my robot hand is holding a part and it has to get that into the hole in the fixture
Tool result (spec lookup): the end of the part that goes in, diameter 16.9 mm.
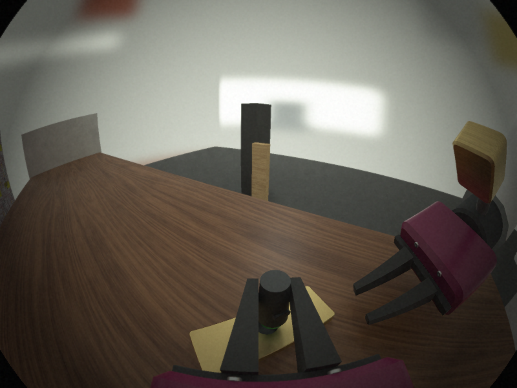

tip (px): (271, 319)
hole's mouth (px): (266, 324)
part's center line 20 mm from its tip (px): (273, 304)
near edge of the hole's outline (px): (264, 334)
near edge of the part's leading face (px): (270, 329)
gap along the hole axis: 7 mm
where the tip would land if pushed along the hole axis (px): (271, 323)
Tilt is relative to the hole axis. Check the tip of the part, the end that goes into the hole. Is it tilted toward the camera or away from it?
Toward the camera
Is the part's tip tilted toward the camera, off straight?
Yes.
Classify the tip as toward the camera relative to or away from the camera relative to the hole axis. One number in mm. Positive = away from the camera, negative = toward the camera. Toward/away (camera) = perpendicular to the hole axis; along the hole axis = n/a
1
